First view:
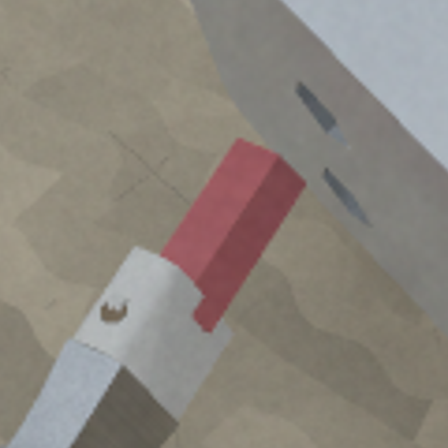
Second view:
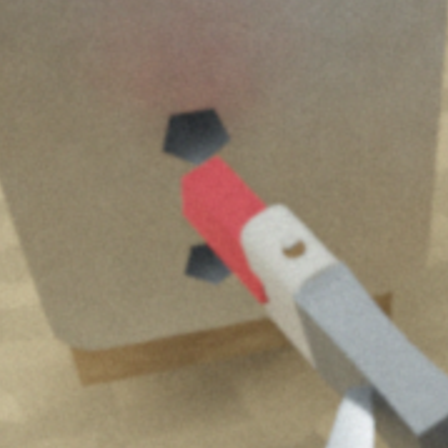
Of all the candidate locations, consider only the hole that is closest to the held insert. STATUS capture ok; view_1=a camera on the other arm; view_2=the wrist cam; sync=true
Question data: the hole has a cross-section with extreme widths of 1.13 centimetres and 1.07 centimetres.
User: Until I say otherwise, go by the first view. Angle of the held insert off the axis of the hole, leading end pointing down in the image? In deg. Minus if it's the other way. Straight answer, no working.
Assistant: -18
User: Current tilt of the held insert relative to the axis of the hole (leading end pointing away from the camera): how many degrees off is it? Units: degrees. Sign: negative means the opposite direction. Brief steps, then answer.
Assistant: If it were straight, the held insert would be seen about 81° from end-on
It's seen about 73° from end-on
Its rear end leans 81 - 73 = 8° closer to the camera, so its leading end points farther from the camera
=> 8
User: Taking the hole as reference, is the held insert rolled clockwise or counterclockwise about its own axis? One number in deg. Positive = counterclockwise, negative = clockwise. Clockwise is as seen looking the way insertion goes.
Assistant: 11
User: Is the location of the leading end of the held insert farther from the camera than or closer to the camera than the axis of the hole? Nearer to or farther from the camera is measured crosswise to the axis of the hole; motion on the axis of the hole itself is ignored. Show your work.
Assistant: The first view: leading end at (270,162), hole at (320,113)
The second view: leading end at (206,186), hole at (195,136)
Let g be the gap along the axis, d the offset away from the first view's camera, and s the offset downward in the first view
s ≈ 1.1 mm
In the first view it looks 9.1 mm out along the axis: 0.98 g + 0.19 d = 9.1
In the second view it looks 7.6 mm out along the axis: 0.62 g + 0.67 d + 0.41 s = 7.6
Solving: g = 8.8 mm, d = 2.5 mm
=> farther
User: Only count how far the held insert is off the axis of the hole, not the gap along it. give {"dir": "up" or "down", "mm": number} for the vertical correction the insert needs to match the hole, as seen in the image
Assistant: {"dir": "up", "mm": 1.1}
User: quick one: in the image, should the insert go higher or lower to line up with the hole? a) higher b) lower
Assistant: a
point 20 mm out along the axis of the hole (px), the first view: (198,207)
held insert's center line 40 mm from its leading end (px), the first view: (99,422)
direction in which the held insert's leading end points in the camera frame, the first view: [0.46, -0.82, 0.36]
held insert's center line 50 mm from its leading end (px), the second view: (396,394)
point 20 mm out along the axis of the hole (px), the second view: (219,221)
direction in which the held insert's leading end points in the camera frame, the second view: [-0.57, -0.67, 0.47]
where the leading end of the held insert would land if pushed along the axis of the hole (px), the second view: (196,150)
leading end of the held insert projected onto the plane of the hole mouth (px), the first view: (322,121)
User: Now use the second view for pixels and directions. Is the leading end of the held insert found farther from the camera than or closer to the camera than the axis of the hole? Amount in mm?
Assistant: farther, 2.7 mm
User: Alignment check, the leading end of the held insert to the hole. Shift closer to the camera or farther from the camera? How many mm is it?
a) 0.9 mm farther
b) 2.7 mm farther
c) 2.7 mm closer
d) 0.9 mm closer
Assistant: c
